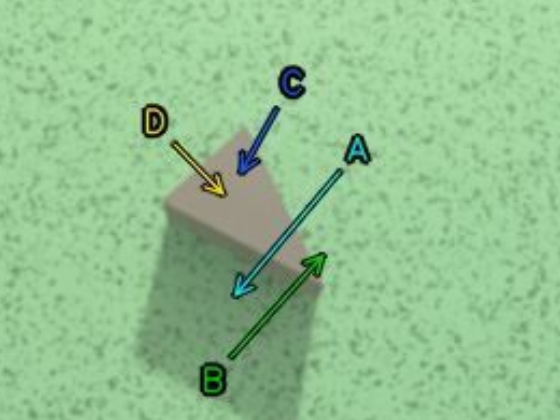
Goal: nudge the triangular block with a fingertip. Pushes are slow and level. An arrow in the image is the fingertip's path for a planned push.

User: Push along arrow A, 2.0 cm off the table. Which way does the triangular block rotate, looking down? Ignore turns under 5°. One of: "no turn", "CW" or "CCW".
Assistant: CW
